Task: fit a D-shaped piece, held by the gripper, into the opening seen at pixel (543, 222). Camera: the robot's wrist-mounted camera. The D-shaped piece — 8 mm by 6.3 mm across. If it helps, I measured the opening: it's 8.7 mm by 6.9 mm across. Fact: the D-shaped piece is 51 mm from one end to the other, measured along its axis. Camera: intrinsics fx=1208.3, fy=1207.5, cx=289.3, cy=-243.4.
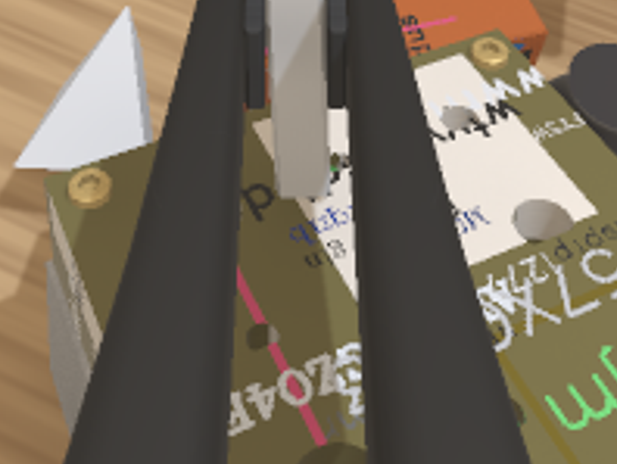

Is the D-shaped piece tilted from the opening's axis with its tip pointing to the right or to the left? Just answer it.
right

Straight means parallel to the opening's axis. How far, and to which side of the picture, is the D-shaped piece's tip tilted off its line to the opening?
3° to the right

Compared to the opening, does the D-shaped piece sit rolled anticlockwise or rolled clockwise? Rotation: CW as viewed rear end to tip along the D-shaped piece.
clockwise

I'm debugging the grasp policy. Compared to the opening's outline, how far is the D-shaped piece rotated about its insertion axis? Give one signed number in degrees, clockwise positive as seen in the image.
25°

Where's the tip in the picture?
(303, 184)

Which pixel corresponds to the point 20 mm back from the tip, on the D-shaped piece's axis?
(298, 82)

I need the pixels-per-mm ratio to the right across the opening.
7.2

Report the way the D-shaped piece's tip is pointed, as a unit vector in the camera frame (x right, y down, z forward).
[0.04, 0.88, 0.48]

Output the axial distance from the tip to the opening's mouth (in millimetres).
1.4 mm

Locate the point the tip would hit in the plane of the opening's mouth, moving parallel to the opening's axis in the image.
(303, 191)
